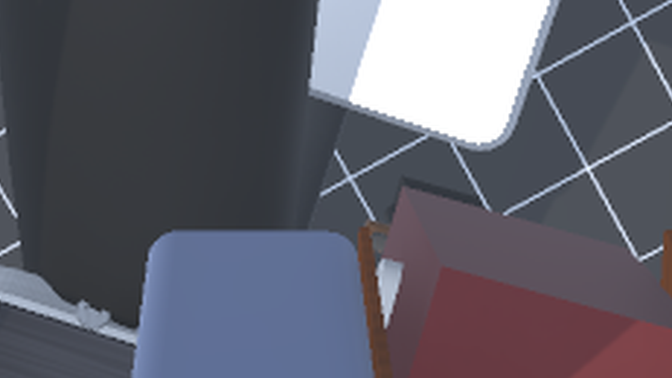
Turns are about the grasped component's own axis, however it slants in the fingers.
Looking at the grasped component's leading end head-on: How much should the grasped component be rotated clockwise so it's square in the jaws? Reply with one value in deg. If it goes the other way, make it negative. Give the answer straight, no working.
15
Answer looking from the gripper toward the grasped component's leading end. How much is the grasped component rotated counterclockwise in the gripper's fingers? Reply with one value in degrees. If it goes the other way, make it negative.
-15
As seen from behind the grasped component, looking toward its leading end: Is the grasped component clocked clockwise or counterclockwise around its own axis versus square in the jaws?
Clockwise
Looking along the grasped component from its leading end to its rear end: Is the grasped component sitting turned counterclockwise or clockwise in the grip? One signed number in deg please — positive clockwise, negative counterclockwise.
-15
